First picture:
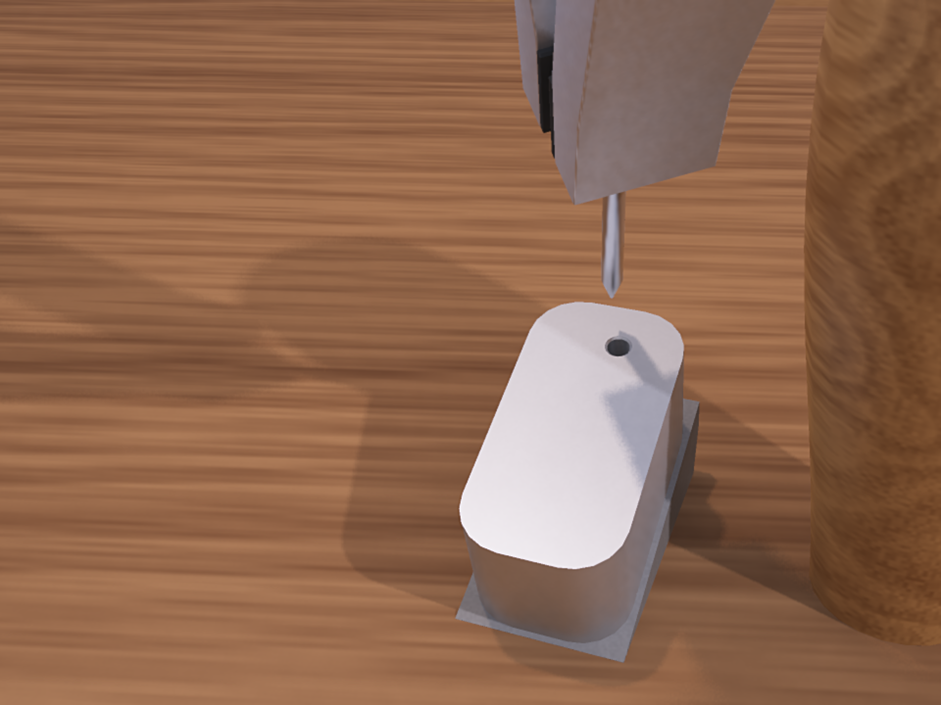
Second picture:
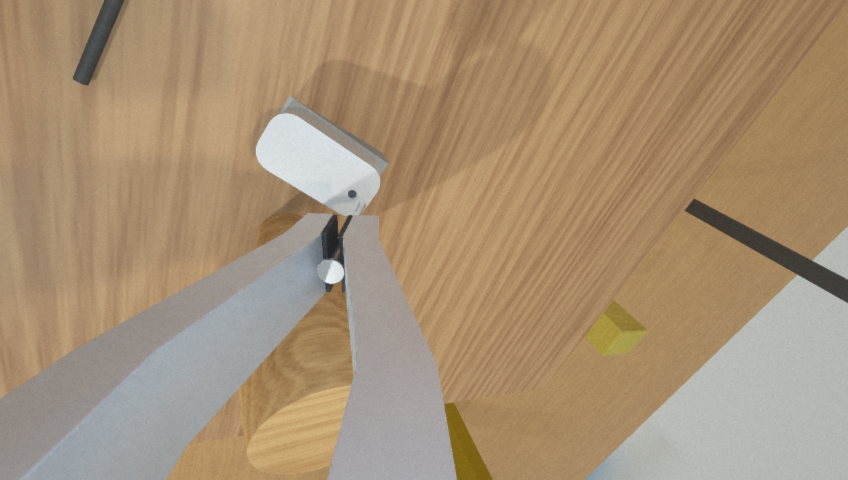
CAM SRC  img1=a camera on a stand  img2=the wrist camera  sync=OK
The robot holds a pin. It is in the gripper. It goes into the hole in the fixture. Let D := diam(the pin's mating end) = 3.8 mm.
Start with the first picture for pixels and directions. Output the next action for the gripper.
Tilt the pin's rear end 3° to the left and 8° away from the viewer, pivoting on its tip. Shift the pin 0.8 mm to the right and 5.9 mm toward the viewer. Then guide it straight in.
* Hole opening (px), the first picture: (618, 346)
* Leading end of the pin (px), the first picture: (611, 297)
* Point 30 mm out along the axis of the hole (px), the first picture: (612, 228)
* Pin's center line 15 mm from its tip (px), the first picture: (612, 247)
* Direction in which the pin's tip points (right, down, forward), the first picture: [0.08, 0.53, 0.84]
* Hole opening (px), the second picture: (352, 194)
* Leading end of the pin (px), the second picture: (364, 201)
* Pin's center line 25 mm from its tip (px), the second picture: (354, 221)
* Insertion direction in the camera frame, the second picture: [-0.13, -0.42, 0.90]
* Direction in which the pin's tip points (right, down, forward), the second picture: [0.02, -0.42, 0.91]
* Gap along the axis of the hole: 7.0 mm
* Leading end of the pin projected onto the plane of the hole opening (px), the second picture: (364, 196)
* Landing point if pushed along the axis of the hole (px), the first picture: (612, 322)

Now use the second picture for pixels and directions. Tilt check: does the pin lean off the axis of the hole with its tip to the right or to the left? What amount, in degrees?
8° right

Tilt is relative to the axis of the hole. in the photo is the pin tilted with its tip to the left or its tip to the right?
right
